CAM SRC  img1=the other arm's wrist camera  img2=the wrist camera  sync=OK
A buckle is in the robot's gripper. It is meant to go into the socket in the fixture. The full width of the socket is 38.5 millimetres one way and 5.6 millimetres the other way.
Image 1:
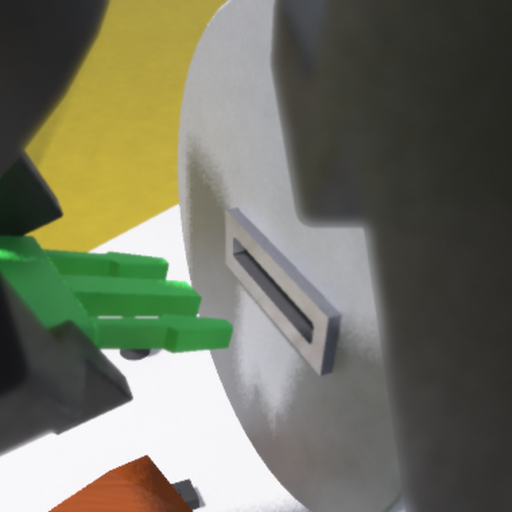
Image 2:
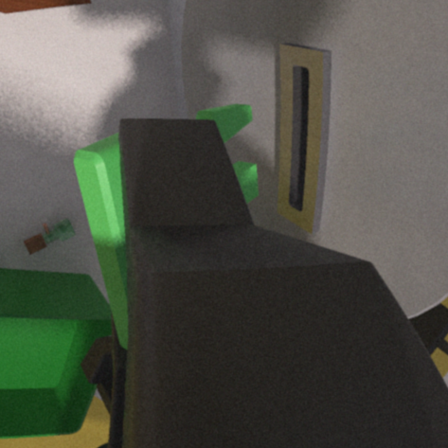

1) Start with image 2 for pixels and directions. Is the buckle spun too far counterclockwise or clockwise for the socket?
Counterclockwise

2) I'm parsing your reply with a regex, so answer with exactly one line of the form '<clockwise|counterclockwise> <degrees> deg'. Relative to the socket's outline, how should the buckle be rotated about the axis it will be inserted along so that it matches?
clockwise 6 deg

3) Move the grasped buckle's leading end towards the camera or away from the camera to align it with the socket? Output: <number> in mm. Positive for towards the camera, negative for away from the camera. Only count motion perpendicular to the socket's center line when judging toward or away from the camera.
-1.8

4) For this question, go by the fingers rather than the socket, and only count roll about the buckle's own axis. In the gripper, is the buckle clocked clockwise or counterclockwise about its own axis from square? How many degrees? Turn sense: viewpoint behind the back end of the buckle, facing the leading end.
counterclockwise, 27°

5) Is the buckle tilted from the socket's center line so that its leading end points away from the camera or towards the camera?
away

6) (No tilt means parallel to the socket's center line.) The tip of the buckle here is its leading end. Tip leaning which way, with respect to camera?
Away from the camera.

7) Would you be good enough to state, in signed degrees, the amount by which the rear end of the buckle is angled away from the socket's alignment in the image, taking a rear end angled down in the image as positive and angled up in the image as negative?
+10°
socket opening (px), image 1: [269, 286]
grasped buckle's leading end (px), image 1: [192, 299]
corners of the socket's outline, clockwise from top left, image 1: [233, 235], [314, 324], [311, 346], [233, 256]
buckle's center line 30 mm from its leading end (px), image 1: [46, 294]
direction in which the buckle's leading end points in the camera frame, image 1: [0.85, -0.05, 0.52]
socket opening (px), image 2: [299, 141]
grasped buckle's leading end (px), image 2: [249, 177]
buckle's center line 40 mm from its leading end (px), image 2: [117, 262]
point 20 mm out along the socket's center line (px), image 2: [237, 160]
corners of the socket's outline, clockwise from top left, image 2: [292, 64], [309, 68], [302, 213], [288, 204]
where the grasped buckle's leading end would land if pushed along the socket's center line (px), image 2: [309, 157]
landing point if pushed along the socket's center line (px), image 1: [276, 279]

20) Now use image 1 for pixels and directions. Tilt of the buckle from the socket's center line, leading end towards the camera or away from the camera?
away

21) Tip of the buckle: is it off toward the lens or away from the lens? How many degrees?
Away from the lens, 12°
